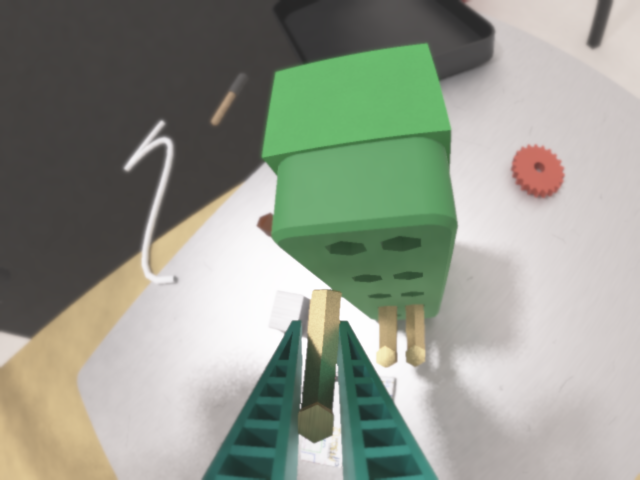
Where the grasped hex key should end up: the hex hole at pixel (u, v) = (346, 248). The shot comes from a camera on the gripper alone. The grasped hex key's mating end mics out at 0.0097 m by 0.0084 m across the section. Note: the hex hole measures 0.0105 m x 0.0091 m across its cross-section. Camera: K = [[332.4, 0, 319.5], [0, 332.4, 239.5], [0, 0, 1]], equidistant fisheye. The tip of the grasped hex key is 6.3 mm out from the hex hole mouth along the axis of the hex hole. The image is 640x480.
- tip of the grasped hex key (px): (326, 292)

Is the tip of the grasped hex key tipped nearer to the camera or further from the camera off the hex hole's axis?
further

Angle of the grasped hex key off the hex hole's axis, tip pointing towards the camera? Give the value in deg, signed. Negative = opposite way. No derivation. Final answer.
-2

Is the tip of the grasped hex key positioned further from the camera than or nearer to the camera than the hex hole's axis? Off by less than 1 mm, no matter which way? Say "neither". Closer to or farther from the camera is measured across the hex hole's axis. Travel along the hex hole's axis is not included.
further

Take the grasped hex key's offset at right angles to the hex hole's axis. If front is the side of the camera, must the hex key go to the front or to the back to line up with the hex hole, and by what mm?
To the front, 19.2 mm.

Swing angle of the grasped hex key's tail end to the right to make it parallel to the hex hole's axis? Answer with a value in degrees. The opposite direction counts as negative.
3

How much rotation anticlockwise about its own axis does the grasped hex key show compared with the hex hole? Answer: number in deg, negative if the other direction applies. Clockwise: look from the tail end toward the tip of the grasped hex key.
-18

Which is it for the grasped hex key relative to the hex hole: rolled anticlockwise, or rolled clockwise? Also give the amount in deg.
clockwise, 18°
